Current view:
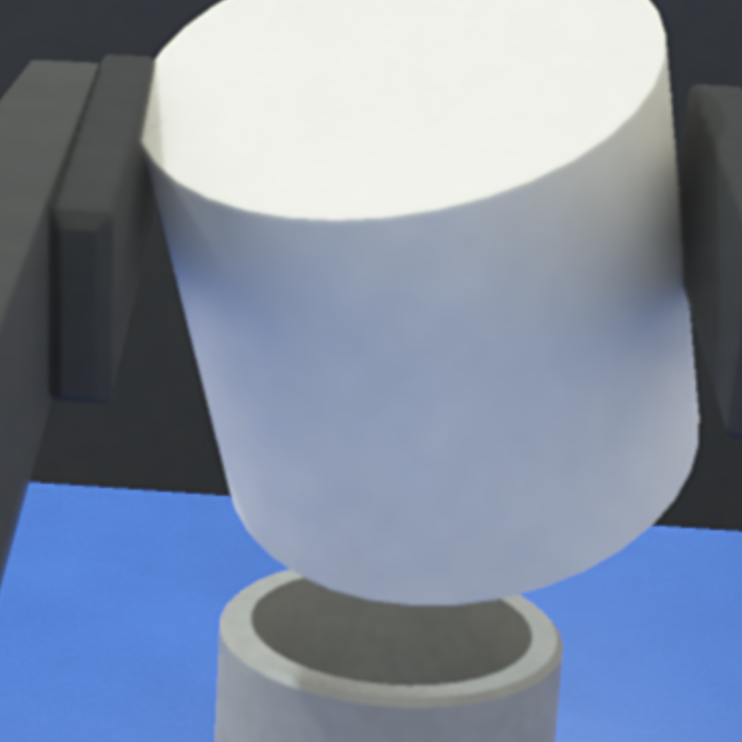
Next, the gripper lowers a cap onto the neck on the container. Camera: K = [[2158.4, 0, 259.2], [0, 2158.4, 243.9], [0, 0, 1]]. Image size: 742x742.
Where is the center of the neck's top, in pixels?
(391, 624)

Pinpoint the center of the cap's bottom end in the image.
(459, 441)

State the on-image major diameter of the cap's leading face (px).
472

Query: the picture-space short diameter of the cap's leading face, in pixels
305

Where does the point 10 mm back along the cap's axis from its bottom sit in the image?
(428, 256)

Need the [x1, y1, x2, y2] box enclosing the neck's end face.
[220, 558, 563, 700]

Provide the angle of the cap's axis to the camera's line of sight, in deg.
50

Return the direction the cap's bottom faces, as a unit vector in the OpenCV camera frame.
[0.18, 0.81, 0.56]

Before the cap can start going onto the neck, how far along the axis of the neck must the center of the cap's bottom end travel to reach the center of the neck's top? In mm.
8 mm

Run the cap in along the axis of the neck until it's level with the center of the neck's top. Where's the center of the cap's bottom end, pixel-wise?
(448, 603)

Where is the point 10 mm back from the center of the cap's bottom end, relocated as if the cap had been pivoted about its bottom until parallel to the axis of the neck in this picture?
(475, 218)

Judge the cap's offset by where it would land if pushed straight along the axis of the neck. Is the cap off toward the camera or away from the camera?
away from the camera

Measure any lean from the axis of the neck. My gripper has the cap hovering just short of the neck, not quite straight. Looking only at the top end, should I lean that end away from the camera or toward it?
Away from the camera.

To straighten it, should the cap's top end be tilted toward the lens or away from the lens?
Away from the lens, 22 degrees.

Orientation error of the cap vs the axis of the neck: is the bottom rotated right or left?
Right

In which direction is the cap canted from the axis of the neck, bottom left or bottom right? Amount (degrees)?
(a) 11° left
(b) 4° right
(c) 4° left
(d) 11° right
d
